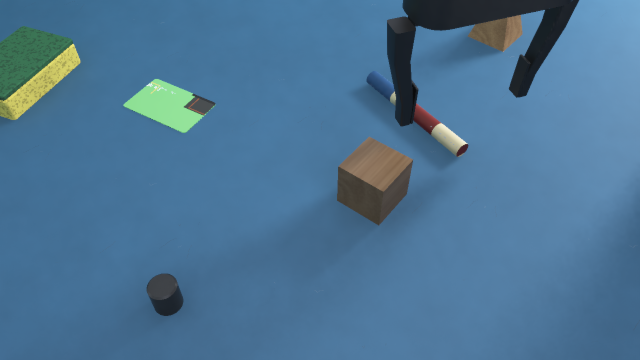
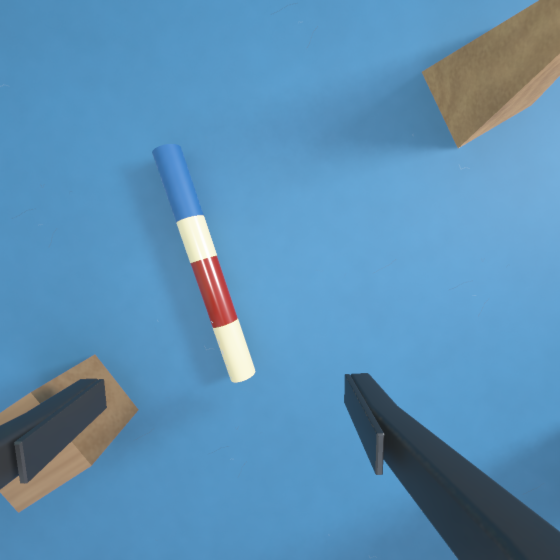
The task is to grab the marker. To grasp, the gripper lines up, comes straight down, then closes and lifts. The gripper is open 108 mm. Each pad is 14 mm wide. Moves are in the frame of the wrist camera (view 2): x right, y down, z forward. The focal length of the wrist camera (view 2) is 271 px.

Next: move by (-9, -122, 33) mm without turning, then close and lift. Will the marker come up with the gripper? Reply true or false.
true

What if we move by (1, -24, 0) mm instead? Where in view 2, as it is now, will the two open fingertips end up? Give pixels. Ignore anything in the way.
(108, 339) and (346, 335)

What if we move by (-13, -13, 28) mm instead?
(114, 348) and (309, 345)
